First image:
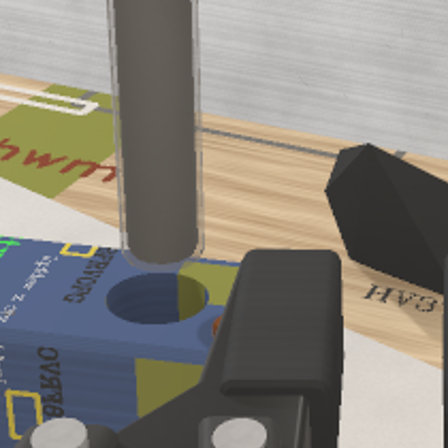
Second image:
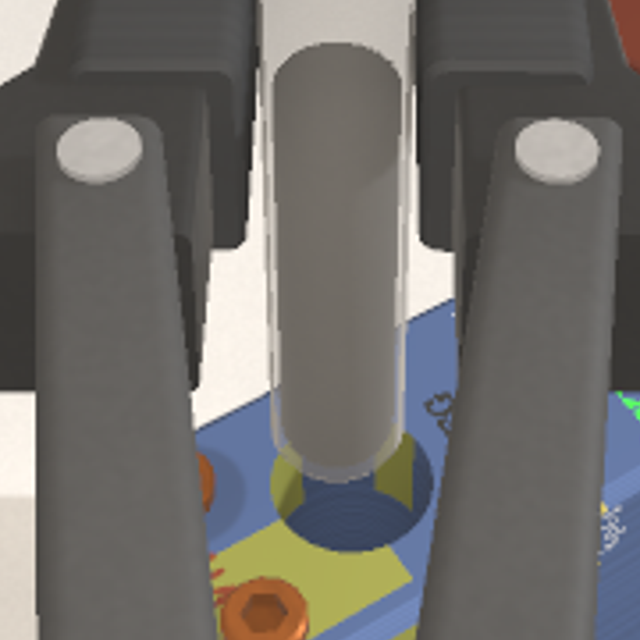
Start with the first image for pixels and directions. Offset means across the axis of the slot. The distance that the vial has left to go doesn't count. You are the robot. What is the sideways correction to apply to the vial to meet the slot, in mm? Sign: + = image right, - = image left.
-1.0 mm

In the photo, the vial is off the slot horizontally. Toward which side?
The right side

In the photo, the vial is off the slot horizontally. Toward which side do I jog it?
The left side

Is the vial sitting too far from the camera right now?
No
